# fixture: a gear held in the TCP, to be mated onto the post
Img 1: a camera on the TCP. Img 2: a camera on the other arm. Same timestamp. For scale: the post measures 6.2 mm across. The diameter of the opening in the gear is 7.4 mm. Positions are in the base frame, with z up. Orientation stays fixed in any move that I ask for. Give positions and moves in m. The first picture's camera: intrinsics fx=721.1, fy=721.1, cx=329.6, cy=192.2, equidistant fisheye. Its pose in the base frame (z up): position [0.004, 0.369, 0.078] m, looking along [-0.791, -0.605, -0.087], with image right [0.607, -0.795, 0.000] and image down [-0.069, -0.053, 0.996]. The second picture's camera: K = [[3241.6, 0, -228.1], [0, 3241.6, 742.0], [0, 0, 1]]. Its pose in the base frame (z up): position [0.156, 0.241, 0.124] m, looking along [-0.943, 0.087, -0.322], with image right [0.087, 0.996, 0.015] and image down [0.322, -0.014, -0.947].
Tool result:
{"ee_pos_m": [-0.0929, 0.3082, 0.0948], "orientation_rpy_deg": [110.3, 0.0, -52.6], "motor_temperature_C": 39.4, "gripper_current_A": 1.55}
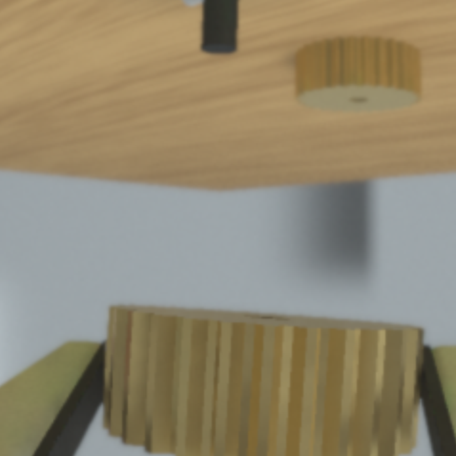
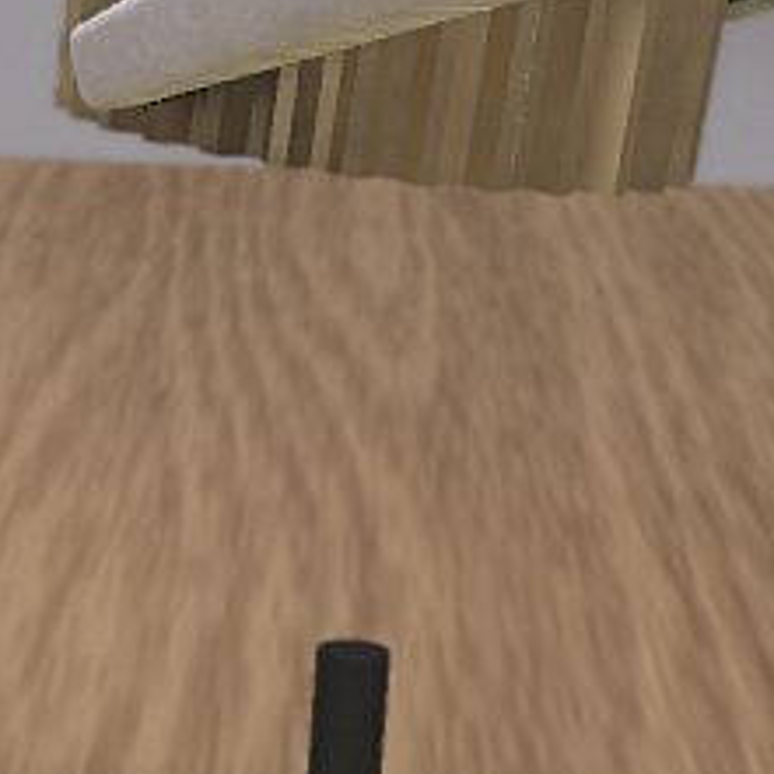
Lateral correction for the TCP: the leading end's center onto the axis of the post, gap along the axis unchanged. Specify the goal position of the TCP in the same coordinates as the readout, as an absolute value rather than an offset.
[-0.1018, 0.3125, 0.0948]
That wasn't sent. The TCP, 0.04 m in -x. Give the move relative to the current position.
[-0.0400, 0.0000, 0.0000]
